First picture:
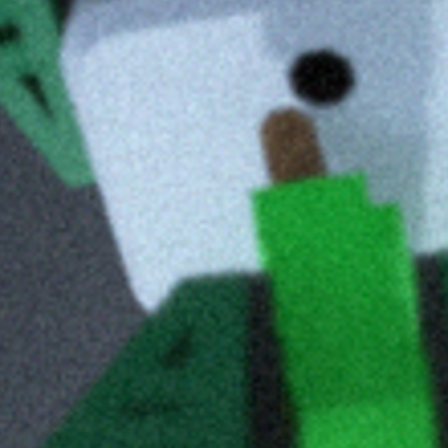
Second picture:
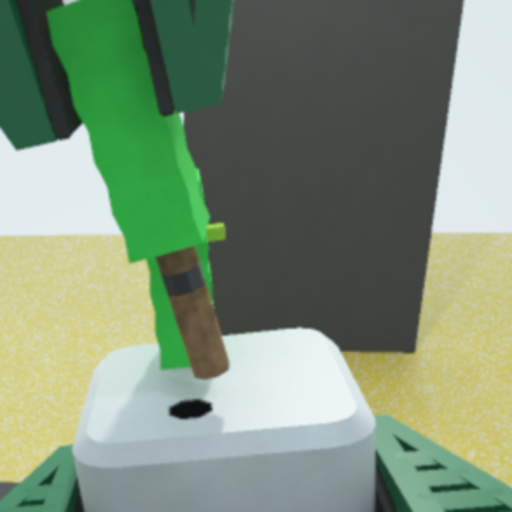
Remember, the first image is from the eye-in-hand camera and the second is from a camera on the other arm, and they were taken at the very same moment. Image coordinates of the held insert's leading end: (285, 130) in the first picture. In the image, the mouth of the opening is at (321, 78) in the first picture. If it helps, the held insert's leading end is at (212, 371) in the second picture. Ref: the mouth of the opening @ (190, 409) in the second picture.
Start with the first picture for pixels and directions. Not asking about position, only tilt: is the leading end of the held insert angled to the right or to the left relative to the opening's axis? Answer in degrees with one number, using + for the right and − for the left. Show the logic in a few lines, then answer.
Leading end at (285, 130)
30 mm back along its center line: (358, 417)
If it were straight, that would be at (254, 442)
The difference has a component of 101.6 px to the right
At about 19.46 px/mm, that's 101.6 / 19.46 = 5.2 mm
Its rear end leans asin(5.2 / 30) = 10° that way, so its leading end points to the left
Final answer: -10
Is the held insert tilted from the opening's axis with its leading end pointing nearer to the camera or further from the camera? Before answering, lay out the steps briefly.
If it were straight, the held insert would be seen about 33° from end-on
It's seen about 30° from end-on
Its rear end leans 33 - 30 = 3° nearer to the camera, so its leading end points further from the camera
Final answer: further
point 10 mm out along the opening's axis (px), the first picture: (315, 161)
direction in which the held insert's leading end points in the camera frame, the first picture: [-0.08, -0.54, 0.84]
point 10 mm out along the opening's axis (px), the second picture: (179, 315)
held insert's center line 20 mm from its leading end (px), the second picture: (150, 174)
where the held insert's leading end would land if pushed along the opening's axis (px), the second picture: (215, 399)
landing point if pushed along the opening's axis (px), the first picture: (288, 104)
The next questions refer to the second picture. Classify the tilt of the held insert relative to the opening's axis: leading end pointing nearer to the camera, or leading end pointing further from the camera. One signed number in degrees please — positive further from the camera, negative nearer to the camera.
1
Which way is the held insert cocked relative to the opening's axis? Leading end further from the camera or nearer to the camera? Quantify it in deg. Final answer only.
1 degree further
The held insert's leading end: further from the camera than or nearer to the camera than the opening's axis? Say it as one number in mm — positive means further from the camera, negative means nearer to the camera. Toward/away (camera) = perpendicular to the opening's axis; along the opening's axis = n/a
1.6
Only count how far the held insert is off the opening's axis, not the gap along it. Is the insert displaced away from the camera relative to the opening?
Yes
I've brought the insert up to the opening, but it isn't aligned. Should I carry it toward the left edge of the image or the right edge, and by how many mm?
The left edge, 2.6 mm
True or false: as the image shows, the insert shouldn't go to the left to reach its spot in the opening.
False
